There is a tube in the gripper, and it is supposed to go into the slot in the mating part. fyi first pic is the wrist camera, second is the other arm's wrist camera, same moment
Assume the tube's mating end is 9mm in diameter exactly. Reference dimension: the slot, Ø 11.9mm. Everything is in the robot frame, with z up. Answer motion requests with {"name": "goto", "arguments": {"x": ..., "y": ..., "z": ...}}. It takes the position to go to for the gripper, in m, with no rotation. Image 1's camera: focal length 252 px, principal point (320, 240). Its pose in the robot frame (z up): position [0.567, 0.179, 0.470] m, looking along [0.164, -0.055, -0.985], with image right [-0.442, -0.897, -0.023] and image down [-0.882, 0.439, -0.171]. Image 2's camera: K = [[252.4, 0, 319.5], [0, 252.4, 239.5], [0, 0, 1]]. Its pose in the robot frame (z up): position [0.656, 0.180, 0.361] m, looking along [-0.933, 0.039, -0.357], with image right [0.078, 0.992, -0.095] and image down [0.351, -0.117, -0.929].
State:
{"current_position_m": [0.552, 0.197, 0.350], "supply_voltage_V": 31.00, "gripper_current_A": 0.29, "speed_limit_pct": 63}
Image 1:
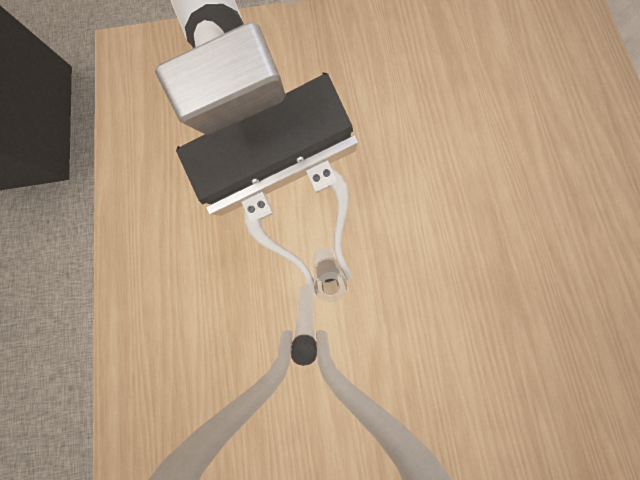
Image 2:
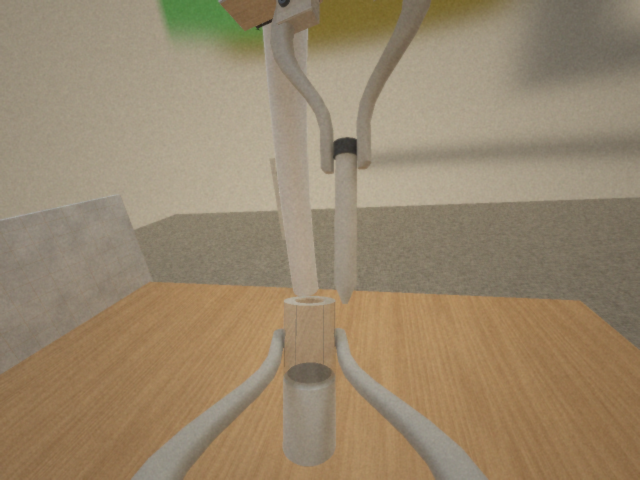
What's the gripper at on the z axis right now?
0.350
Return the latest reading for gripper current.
0.29 A
